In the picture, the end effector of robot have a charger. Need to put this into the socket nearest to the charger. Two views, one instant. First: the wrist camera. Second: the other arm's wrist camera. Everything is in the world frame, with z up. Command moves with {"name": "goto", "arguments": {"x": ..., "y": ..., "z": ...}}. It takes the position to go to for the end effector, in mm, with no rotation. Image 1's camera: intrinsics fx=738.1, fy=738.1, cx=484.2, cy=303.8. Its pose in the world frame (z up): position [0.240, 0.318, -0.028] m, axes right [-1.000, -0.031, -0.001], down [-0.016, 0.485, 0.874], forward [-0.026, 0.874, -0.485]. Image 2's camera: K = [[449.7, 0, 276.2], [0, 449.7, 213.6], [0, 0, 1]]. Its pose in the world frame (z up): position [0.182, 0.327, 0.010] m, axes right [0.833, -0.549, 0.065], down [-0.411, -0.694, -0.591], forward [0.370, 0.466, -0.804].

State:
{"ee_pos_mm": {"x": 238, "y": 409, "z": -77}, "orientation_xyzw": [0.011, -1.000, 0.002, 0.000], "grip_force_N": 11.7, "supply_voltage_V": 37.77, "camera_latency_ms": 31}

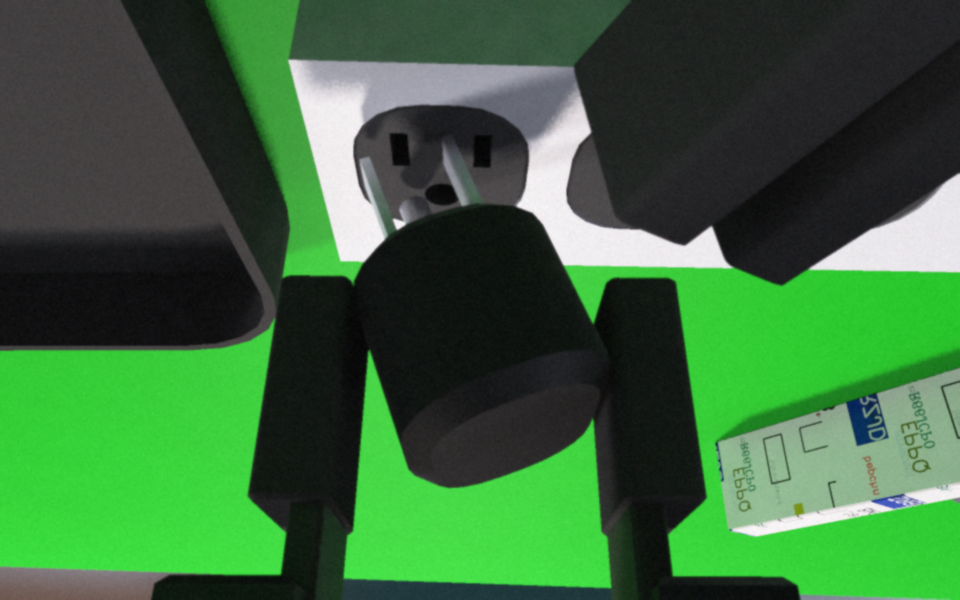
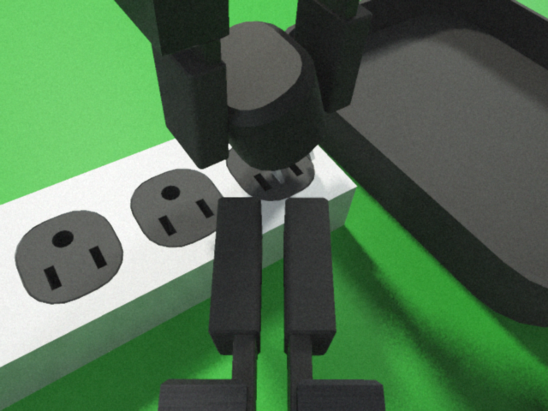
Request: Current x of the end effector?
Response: 238 mm

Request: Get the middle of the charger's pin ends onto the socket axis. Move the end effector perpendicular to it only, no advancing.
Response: {"name": "goto", "arguments": {"x": 233, "y": 410, "z": -77}}
